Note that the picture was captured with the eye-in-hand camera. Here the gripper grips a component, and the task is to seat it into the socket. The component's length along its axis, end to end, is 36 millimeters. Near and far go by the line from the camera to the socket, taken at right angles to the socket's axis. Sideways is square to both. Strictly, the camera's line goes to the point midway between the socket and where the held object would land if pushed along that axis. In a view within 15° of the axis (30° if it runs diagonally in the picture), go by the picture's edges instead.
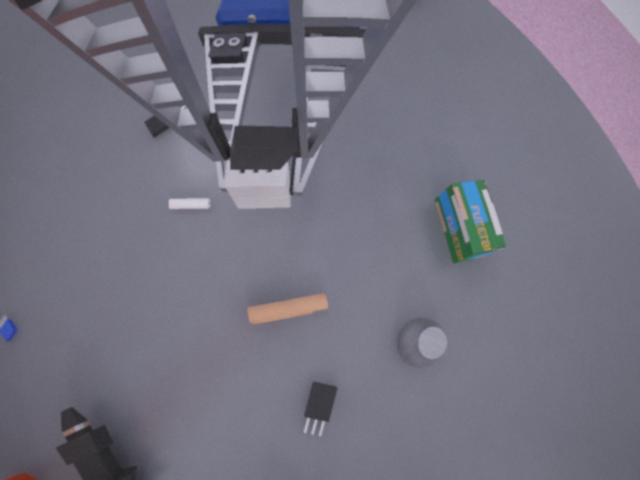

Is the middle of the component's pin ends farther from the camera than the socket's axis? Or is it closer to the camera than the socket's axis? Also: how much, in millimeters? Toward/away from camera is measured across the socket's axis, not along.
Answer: closer, 2.8 mm
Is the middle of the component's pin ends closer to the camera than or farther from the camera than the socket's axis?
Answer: closer
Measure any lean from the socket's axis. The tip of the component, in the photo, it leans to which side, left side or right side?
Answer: left
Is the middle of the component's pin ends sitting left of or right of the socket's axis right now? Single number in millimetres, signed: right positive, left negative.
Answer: -1.2
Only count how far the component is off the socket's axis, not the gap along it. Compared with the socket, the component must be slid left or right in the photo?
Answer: Right
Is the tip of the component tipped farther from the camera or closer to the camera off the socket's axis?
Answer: farther
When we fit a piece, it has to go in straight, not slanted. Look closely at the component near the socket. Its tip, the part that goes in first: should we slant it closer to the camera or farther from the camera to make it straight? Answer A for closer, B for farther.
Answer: A
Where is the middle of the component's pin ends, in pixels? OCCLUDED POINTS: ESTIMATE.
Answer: (251, 168)
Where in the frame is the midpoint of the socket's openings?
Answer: (255, 169)
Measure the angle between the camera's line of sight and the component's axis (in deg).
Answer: 14°
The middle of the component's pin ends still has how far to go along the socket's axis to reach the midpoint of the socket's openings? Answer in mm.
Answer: 7.1 mm
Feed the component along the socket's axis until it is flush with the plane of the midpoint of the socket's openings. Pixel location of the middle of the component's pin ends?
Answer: (254, 177)
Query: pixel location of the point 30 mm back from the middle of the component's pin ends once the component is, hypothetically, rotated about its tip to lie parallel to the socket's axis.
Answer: (233, 119)
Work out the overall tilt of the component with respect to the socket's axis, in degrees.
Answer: 21°
